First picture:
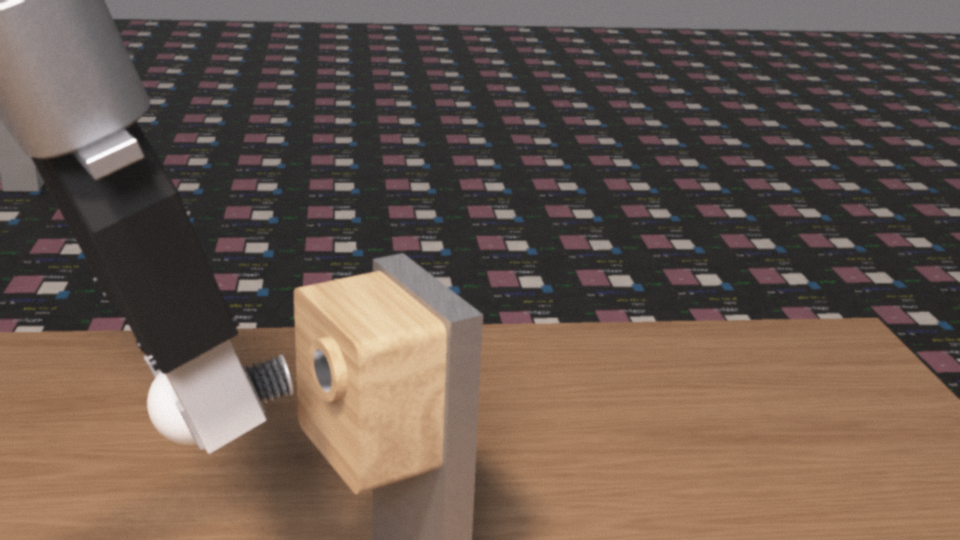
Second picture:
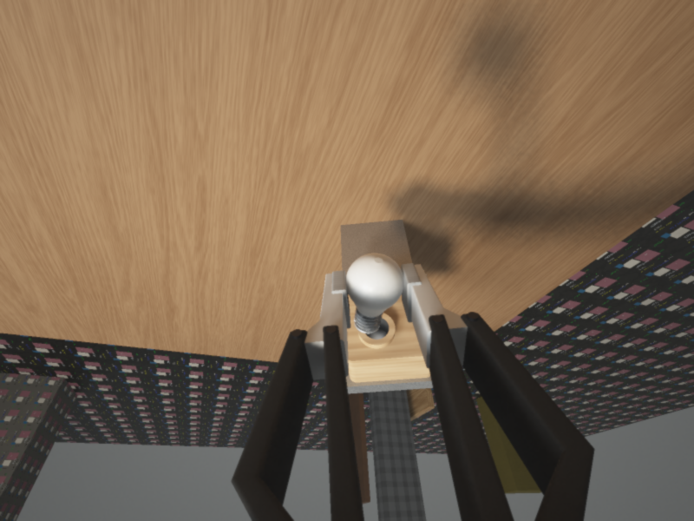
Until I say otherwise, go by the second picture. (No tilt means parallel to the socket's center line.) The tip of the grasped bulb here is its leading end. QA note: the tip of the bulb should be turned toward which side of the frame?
Right
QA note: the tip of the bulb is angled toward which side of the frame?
Left
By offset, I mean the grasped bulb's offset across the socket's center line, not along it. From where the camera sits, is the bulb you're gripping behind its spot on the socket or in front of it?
In front
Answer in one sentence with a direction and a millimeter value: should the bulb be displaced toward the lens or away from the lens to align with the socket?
It should be displaced 6 mm away from the lens.
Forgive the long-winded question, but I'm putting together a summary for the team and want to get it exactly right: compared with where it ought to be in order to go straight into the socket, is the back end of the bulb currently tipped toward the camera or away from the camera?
Away
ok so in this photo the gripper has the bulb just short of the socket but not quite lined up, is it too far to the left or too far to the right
too far to the left
